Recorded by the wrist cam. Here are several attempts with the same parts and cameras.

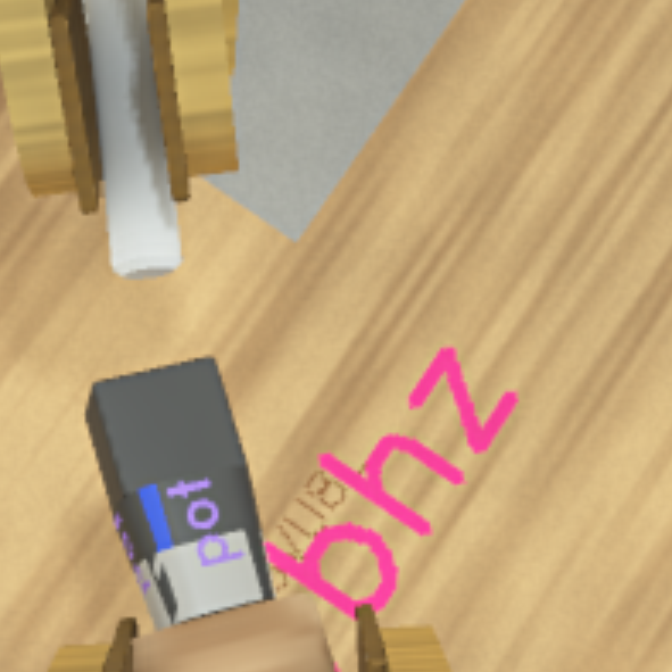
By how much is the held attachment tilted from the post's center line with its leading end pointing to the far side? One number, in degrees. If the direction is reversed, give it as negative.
1.1

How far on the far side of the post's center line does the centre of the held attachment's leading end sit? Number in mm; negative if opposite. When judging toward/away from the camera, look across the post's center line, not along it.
2

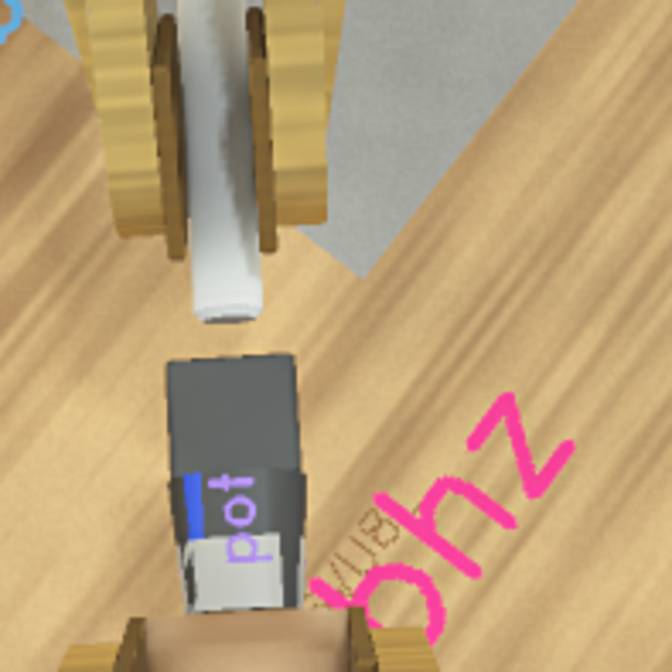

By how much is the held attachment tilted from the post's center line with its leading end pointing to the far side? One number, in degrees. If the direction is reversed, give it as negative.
0.0

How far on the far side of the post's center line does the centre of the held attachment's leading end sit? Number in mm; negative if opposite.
0

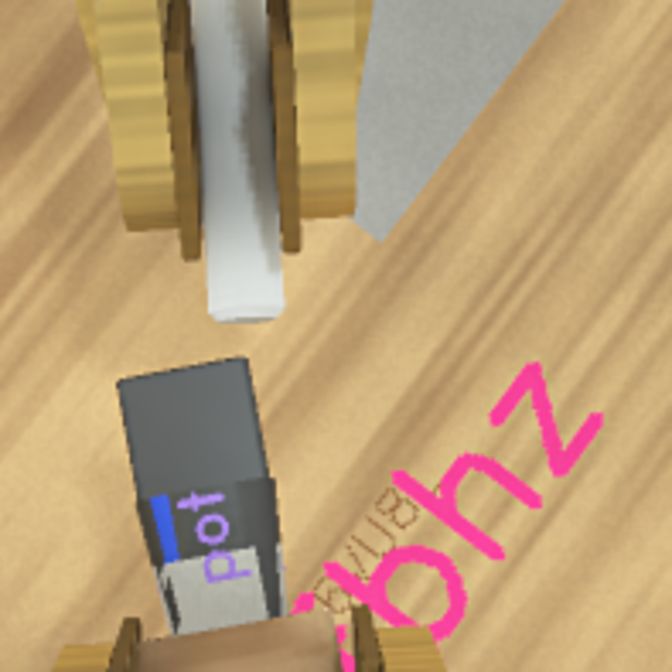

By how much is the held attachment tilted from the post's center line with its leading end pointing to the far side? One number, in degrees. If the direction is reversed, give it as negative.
-3.7

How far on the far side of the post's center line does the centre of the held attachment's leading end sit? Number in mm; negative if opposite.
6

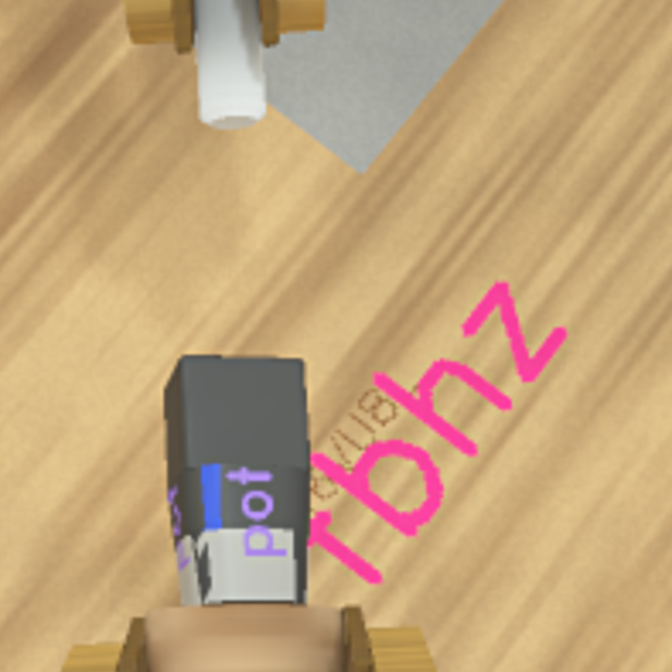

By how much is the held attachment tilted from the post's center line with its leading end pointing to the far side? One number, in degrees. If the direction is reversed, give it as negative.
0.0

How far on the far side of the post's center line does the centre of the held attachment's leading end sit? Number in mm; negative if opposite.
-1

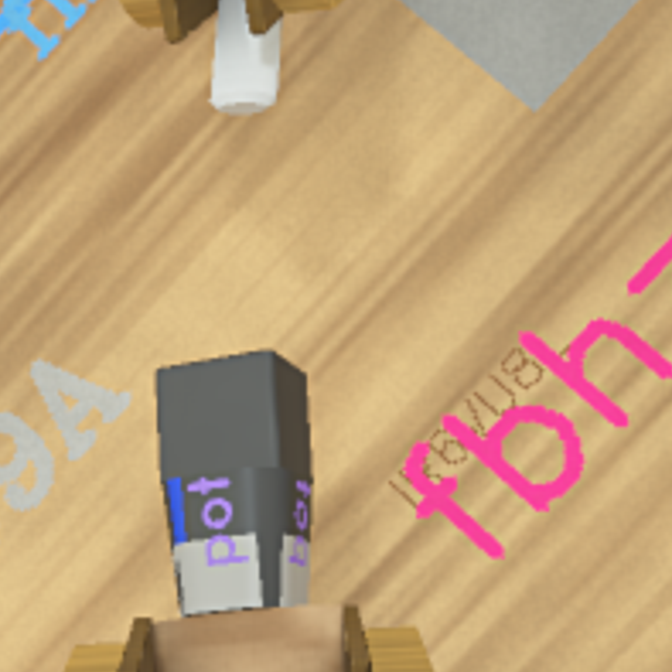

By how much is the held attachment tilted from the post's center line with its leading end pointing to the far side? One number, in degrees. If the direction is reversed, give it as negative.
2.7

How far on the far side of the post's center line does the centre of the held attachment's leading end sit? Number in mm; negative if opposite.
-1

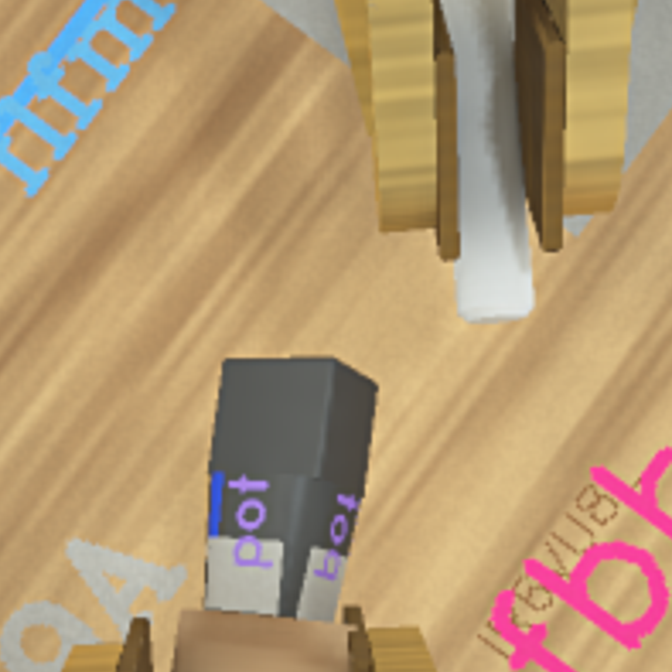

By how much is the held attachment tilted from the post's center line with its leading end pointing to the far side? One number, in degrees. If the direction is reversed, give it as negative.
2.0

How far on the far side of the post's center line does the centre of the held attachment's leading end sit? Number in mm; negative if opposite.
6

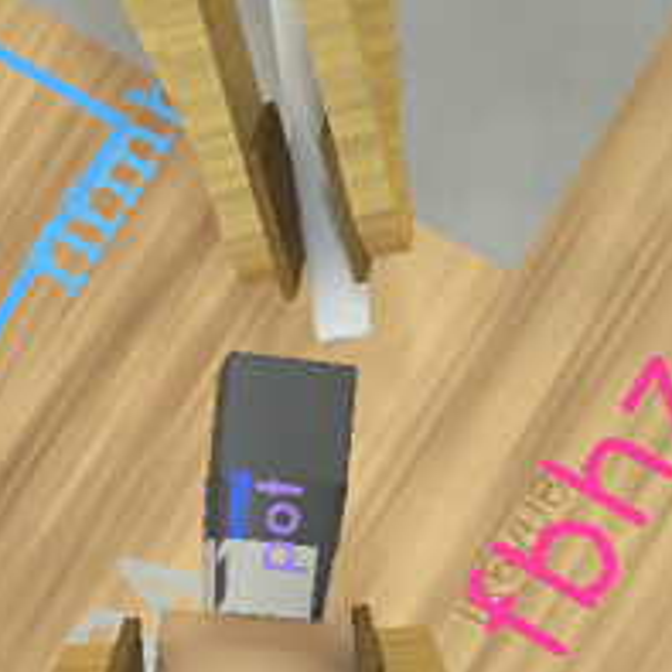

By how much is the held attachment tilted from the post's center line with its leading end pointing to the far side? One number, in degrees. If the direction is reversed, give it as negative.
-3.6

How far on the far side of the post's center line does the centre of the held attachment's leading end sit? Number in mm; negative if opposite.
-34

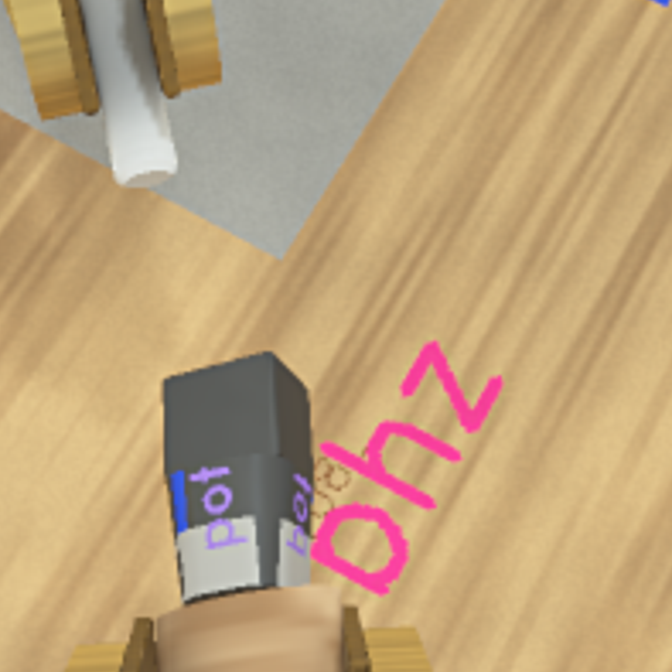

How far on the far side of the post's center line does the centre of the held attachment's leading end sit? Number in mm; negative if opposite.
1
